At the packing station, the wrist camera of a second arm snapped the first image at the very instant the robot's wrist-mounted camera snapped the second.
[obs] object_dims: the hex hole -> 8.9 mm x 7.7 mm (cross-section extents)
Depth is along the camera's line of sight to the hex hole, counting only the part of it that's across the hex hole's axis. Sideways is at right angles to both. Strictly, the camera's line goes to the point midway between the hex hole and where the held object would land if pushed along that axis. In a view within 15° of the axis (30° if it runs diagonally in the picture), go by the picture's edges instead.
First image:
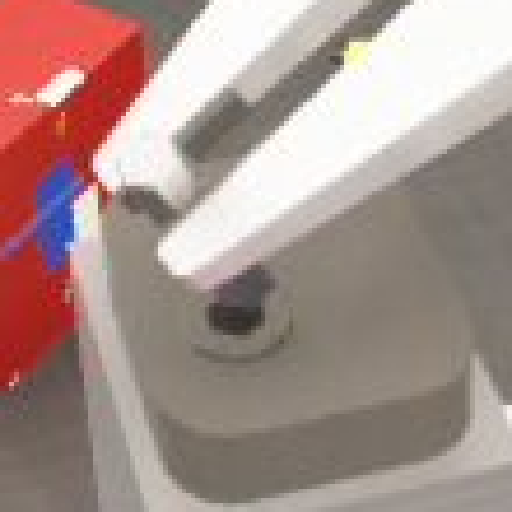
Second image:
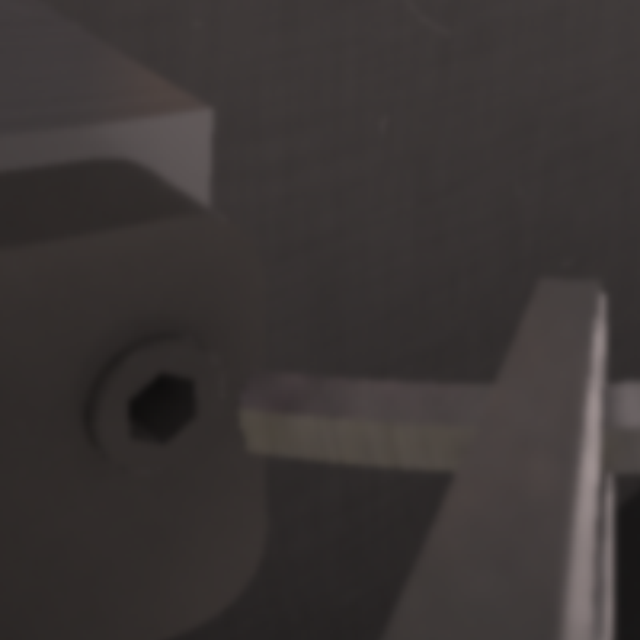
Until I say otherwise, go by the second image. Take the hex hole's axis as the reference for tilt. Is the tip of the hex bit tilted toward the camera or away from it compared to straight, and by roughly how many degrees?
Toward the camera, 2°
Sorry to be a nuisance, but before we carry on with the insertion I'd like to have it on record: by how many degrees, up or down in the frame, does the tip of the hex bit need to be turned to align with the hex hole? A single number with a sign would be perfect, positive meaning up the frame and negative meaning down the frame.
+27°
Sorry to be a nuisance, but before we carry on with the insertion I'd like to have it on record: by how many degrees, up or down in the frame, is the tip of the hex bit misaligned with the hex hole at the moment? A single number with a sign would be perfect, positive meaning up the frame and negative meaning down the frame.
-27°
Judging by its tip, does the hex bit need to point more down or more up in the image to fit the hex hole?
up
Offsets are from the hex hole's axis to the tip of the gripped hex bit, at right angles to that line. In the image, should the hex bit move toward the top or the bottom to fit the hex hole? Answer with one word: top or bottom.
bottom
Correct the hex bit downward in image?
Yes
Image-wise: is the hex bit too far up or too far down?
Too far up
